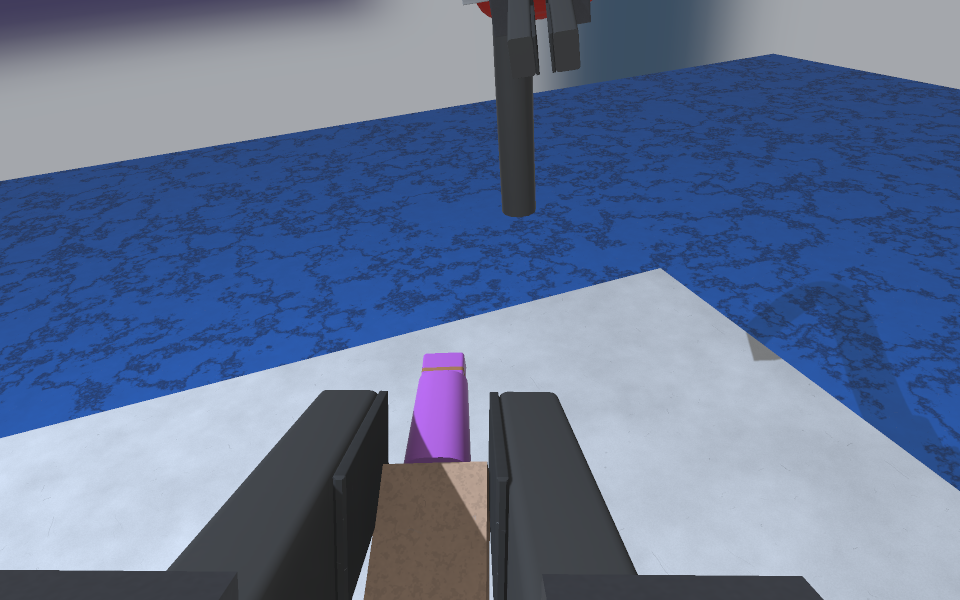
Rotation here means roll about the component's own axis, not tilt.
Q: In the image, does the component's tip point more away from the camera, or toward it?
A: away

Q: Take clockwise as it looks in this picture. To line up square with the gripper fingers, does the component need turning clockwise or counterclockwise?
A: clockwise

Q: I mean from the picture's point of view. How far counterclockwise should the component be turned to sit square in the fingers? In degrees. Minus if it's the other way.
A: -6
